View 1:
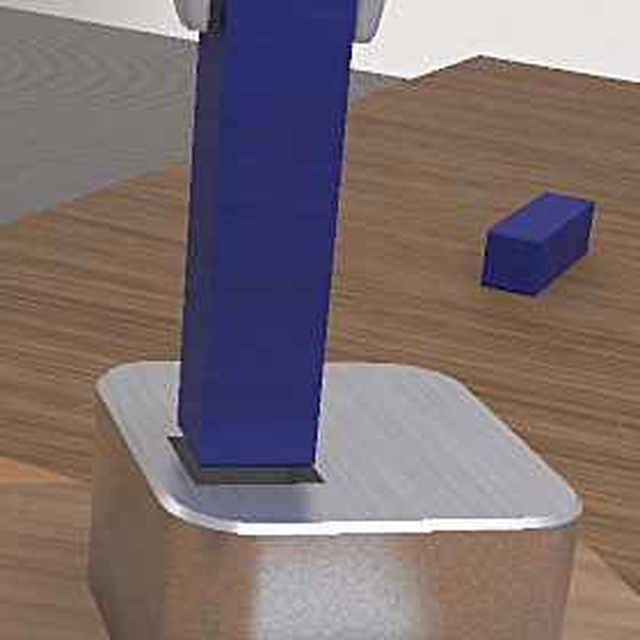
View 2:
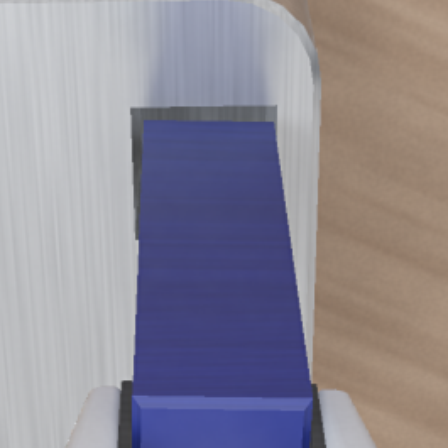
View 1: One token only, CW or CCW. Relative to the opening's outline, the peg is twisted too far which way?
CW
